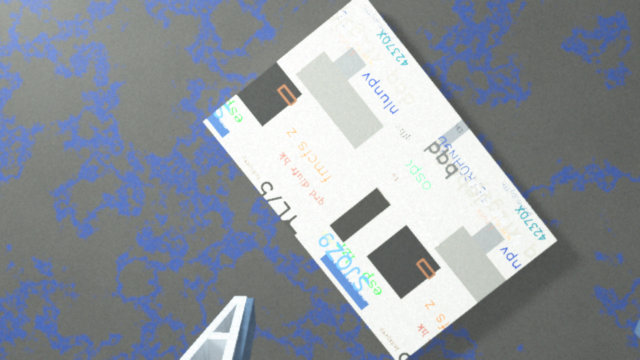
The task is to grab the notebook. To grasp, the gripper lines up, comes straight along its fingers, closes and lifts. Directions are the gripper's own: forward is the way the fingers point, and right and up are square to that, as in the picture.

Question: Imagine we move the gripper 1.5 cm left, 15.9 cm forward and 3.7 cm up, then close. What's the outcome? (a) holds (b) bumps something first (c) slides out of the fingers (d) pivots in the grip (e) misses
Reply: c

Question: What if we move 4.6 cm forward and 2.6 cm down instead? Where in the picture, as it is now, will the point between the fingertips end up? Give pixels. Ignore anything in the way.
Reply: (407, 276)
